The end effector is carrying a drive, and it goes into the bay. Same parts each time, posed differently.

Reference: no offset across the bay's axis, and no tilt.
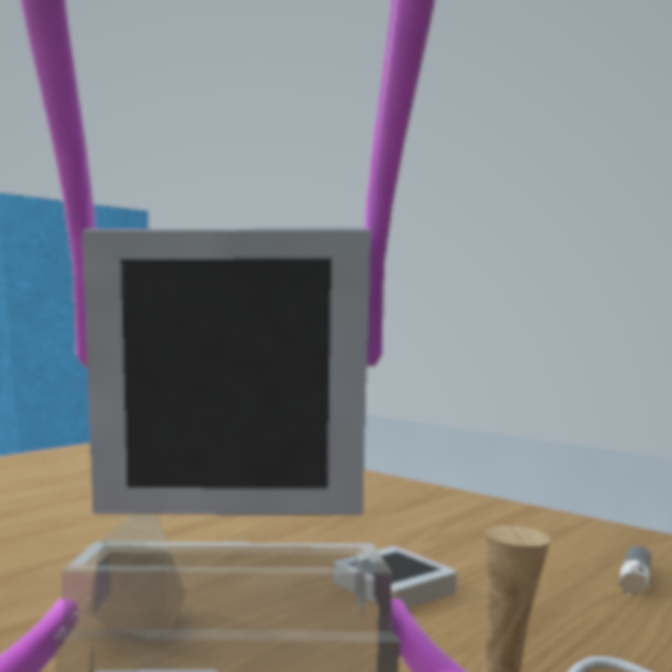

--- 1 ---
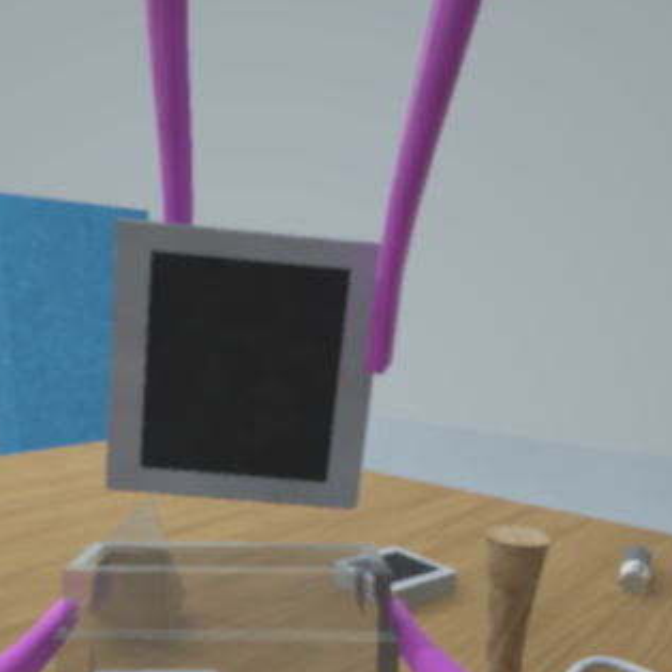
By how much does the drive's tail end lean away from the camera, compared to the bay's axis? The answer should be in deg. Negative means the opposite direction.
-4.2

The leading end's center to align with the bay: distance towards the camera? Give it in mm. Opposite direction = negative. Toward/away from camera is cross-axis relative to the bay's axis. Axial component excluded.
9.7
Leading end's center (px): [232, 492]
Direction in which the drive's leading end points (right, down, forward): [-0.09, 0.97, 0.22]
